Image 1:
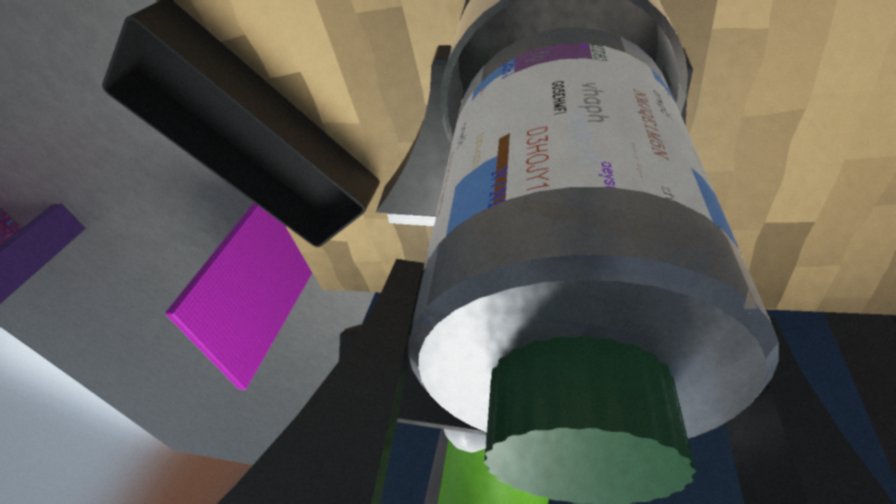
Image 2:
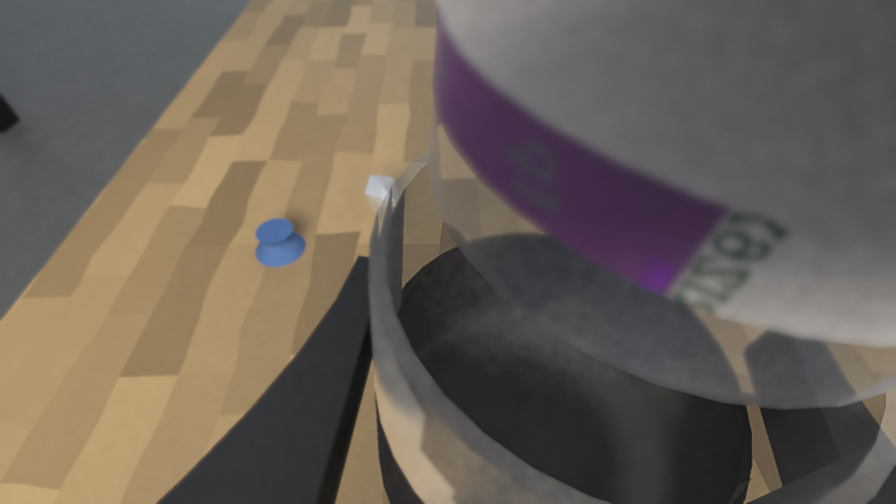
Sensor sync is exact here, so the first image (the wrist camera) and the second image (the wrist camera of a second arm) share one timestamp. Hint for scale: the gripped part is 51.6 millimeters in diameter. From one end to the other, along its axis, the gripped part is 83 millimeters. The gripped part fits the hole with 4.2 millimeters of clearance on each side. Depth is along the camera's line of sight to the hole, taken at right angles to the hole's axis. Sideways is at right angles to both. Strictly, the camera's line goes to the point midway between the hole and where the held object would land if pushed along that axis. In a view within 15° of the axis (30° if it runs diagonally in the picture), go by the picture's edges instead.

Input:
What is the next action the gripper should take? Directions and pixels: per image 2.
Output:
It's lined up and straight, so push it straight in.
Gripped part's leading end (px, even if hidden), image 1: [559, 129]
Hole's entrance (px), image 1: [557, 109]
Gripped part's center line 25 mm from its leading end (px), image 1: [563, 190]
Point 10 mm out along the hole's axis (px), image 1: [558, 129]
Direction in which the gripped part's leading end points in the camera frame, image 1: [0.13, -0.71, 0.70]
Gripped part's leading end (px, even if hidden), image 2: [656, 192]
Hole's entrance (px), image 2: [620, 254]
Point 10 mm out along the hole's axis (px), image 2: [653, 196]
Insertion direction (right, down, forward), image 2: [-0.09, 0.68, 0.73]
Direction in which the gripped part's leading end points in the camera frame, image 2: [-0.09, 0.68, 0.73]
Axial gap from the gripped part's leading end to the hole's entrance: 10.4 mm
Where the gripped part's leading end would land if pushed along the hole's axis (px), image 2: [621, 253]
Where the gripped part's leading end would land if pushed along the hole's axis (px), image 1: [557, 108]

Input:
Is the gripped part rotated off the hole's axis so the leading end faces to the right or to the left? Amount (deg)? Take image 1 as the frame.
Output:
0°

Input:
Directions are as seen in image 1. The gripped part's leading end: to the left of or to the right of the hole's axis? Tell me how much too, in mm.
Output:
Right, 0.2 mm
